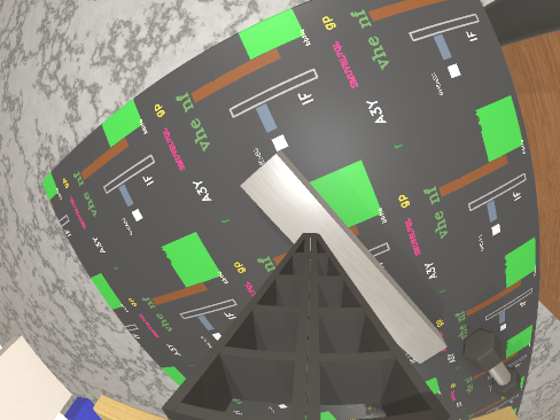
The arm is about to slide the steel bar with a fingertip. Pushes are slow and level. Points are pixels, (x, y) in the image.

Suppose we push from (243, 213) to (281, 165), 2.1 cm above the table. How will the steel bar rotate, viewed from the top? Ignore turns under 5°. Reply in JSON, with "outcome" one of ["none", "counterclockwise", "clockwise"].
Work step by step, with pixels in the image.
In the image, it goes mostly up.
The center of mass is at (365, 281). Projected to the push's height, it's at (366, 285).
The push's line passes left of the center of mass.
Pushing up, left of the center of mass, turns it clockwise.
Answer: {"outcome": "clockwise"}
